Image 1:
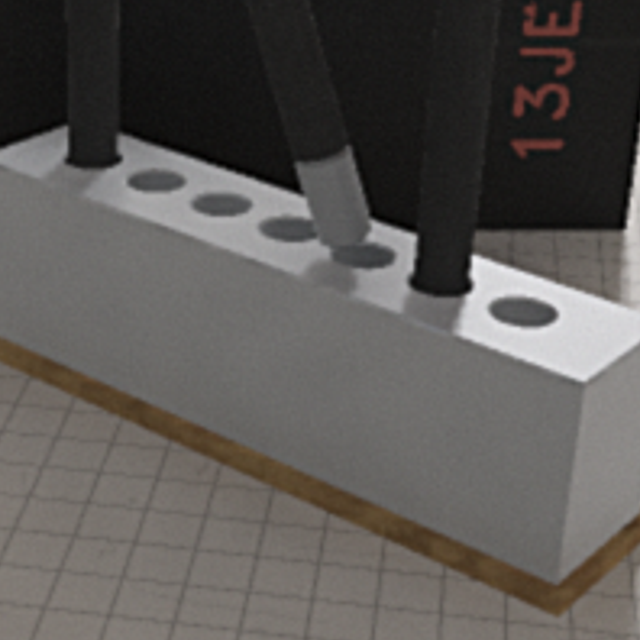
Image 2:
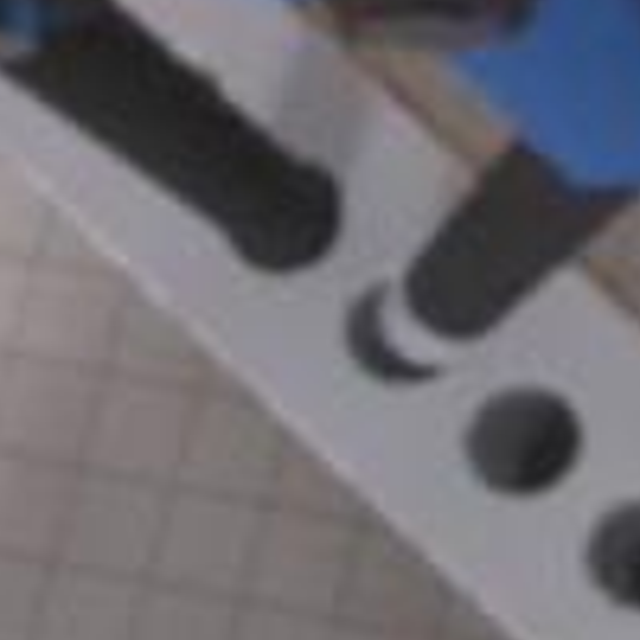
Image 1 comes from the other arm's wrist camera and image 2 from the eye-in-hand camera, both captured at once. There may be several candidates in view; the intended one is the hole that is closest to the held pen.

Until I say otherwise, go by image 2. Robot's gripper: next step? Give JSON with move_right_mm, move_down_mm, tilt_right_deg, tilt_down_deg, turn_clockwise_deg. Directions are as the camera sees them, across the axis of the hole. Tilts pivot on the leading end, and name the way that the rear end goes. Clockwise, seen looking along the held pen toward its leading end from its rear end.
{"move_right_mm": -2.7, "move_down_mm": 0.3, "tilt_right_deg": -19, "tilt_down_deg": 0, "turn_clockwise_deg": 0}

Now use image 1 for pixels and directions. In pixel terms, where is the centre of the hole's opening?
(363, 254)

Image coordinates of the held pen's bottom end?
(346, 239)

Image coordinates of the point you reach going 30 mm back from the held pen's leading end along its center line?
(292, 53)

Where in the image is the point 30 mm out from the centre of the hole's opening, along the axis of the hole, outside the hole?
(378, 62)

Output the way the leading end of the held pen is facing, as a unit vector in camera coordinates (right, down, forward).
[0.27, 0.85, 0.46]

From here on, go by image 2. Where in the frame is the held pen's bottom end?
(430, 317)

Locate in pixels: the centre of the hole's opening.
(403, 325)

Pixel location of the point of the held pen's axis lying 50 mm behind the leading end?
(535, 208)

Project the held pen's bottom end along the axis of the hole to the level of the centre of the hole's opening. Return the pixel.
(436, 322)

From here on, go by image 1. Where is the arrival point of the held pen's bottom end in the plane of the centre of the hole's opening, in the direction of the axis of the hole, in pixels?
(345, 255)
